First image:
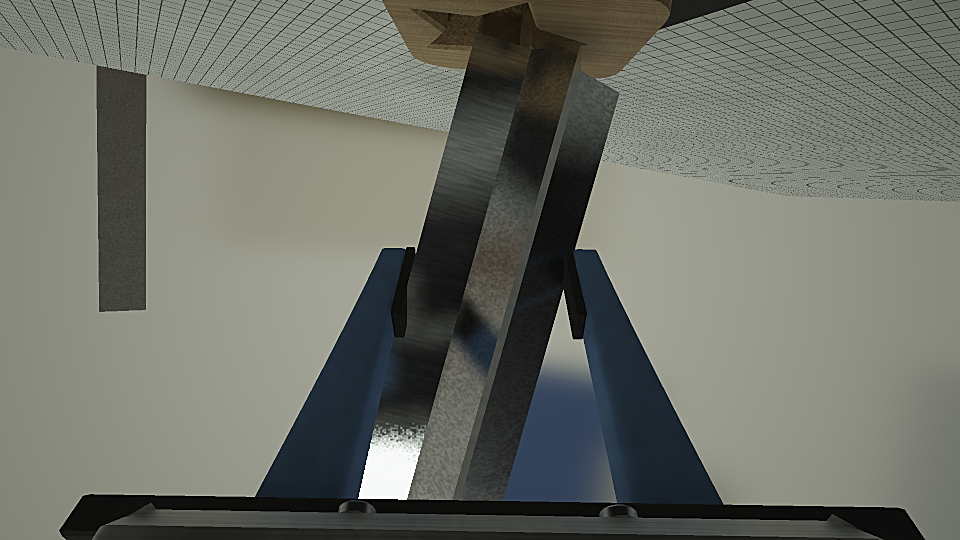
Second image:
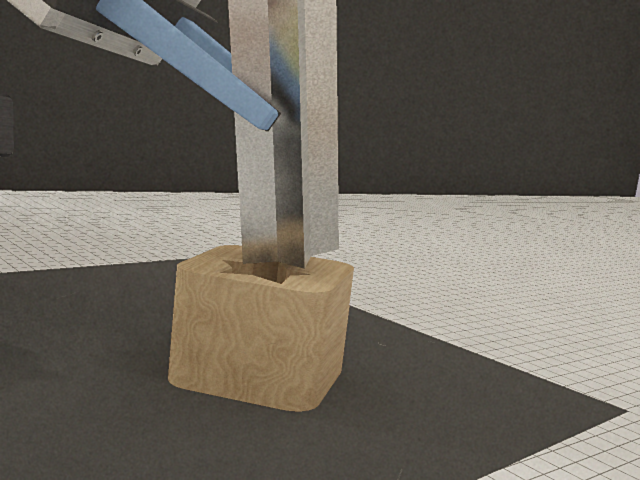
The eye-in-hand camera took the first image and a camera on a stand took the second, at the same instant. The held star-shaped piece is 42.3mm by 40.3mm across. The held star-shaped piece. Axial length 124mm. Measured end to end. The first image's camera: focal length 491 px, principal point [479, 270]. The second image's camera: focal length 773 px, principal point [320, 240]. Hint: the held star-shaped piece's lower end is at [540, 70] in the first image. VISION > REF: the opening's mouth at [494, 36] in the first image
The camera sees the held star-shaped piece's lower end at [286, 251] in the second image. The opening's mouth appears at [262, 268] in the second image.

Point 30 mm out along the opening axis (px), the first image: [483, 154]
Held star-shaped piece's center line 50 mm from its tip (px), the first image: [491, 248]
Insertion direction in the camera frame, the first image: [0.09, -0.99, -0.13]
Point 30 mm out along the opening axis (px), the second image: [270, 196]
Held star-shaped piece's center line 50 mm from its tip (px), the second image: [282, 134]
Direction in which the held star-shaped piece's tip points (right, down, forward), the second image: [0.02, 0.94, 0.33]
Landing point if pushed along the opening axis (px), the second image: [285, 264]
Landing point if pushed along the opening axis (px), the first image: [543, 48]

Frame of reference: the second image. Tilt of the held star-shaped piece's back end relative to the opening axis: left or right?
Left

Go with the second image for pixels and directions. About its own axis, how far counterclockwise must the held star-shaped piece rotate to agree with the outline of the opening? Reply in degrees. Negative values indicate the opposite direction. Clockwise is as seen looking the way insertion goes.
0

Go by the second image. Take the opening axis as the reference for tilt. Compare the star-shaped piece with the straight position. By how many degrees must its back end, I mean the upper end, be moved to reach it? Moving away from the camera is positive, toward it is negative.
+9°

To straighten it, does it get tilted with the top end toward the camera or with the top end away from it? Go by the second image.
Top away

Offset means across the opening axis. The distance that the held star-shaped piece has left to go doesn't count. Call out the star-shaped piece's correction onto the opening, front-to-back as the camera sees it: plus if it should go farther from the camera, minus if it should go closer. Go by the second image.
-11 mm

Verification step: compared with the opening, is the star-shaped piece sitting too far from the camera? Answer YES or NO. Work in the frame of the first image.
YES

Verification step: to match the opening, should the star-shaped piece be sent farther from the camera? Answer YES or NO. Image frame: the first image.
NO

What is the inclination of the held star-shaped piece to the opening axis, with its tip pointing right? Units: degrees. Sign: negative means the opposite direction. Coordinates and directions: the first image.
10

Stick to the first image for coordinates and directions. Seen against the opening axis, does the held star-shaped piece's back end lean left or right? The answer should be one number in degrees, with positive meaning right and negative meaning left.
-10
